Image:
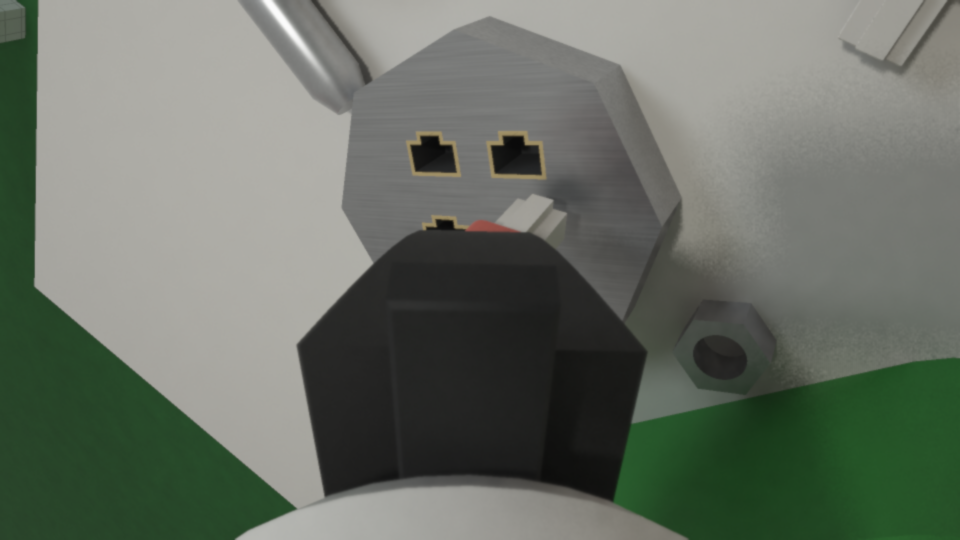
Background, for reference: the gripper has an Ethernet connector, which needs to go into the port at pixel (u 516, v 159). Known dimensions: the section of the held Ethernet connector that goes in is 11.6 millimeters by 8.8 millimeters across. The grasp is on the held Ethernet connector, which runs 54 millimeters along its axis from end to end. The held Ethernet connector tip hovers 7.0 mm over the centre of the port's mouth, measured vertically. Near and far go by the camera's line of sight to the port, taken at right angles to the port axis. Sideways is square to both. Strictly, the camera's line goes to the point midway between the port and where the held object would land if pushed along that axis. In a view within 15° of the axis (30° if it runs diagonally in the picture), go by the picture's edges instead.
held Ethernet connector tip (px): (541, 217)
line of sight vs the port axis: 32°
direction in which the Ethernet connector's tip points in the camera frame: [0.47, -0.53, 0.70]
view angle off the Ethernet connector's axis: 39°
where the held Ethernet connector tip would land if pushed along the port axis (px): (553, 205)

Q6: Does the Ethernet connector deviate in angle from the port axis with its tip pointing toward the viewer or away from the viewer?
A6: toward

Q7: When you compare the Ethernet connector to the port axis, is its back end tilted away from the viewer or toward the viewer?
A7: away

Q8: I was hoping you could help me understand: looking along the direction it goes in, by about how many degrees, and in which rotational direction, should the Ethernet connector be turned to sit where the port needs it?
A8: 14° counterclockwise

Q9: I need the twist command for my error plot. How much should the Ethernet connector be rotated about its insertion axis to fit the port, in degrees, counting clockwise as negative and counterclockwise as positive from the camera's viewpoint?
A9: 14°
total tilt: 6°
